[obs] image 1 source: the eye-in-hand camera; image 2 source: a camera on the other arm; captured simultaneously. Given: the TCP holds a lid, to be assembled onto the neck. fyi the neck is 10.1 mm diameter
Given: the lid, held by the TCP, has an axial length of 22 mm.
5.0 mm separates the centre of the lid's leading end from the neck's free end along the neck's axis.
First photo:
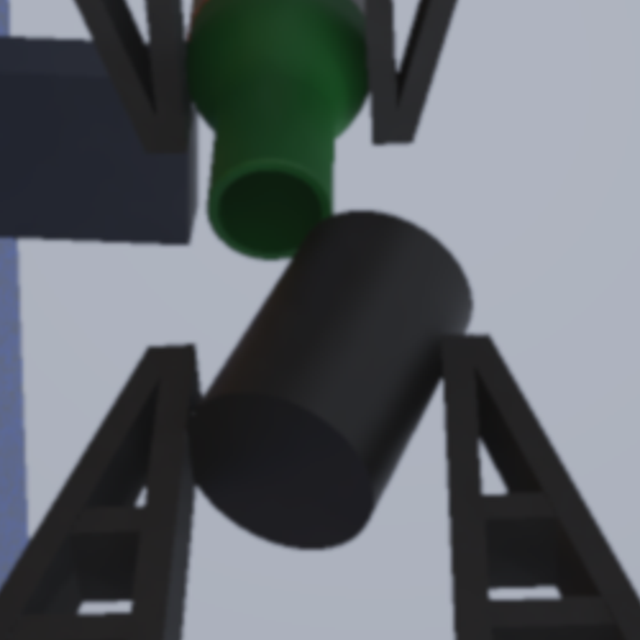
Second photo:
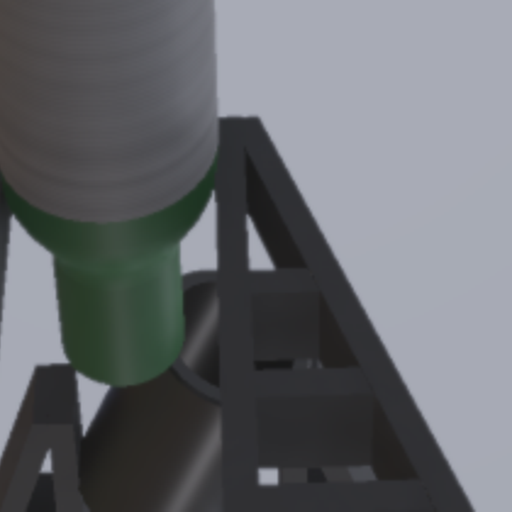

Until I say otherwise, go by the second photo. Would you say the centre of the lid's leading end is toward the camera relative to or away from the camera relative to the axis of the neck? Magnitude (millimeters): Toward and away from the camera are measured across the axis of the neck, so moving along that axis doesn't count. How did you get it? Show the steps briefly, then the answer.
The second photo: leading end at [232, 336], neck at [122, 336]
The first photo: leading end at [386, 283], neck at [269, 212]
Let g be the gap along the axis, d the offset away from the second photo's camera, and s the offset to the right in the second photo
s ≈ 9.1 mm
In the second photo it looks 0.9 mm out along the axis: 0.61 g - 0.79 d + 0.03 s = 0.9
In the first photo it looks 5.0 mm out along the axis: 0.6 g + 0.8 d - 0.07 s = 5.0
Solving: g = 5.2 mm, d = 3.2 mm
Answer: 3.2 mm away
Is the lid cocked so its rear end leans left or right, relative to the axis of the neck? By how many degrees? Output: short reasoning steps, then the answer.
Leading end at [232, 336]
20 mm back along its center line: [157, 467]
If it were straight, that would be at [235, 473]
The difference has a component of 77.9 px left
At about 10.98 px/mm, that's 77.9 / 10.98 = 7.1 mm
Its rear end leans asin(7.1 / 20) = 21° that way, so its leading end points right
Answer: 21° left
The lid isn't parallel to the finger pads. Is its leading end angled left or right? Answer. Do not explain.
right
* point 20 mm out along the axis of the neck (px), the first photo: [258, 381]
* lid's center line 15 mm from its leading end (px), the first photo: [314, 408]
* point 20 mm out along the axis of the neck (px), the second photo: [134, 478]
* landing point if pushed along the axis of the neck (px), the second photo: [231, 298]
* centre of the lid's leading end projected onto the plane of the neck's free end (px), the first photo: [385, 243]
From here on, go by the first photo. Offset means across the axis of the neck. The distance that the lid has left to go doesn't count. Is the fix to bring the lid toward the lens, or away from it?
Toward the lens, 2.9 mm.
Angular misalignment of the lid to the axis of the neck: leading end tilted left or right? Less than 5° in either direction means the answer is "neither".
right
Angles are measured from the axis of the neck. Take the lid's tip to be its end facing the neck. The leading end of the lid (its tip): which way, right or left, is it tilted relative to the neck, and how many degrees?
Right, 21°
